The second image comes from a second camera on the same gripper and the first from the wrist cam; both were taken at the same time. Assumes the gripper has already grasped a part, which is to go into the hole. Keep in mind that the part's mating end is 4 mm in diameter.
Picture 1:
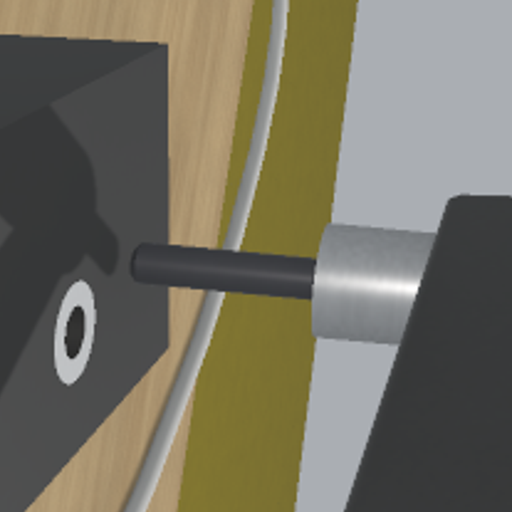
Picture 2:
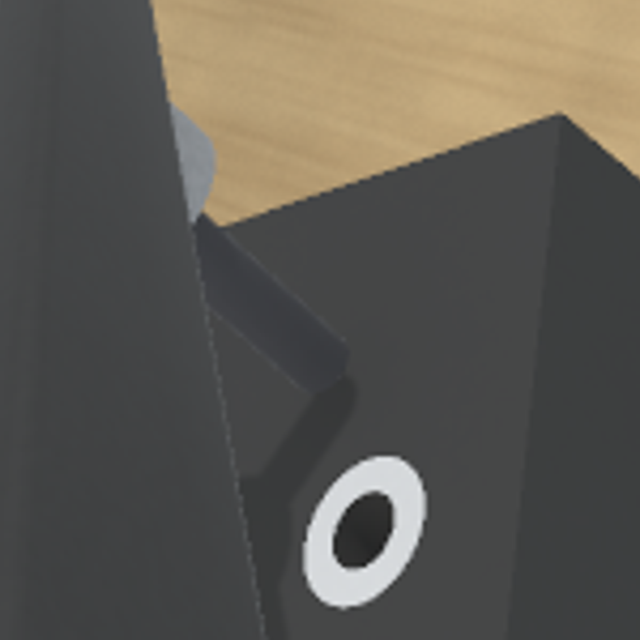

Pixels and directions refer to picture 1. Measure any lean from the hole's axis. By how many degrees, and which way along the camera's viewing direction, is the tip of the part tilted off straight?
4° toward the camera
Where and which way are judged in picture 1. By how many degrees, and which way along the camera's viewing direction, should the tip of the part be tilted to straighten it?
4° away from the camera
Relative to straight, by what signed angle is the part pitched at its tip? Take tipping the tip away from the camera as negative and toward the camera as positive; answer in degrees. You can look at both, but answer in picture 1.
+4°
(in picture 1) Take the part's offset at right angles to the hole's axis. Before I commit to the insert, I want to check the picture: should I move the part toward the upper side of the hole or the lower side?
Move it toward the lower side in the picture.
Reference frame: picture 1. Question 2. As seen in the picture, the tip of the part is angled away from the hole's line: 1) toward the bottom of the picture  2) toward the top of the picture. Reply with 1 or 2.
2
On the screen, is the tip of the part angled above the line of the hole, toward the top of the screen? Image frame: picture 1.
Yes
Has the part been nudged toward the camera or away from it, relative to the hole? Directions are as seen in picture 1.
Away from it
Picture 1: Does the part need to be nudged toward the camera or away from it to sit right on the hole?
Toward it
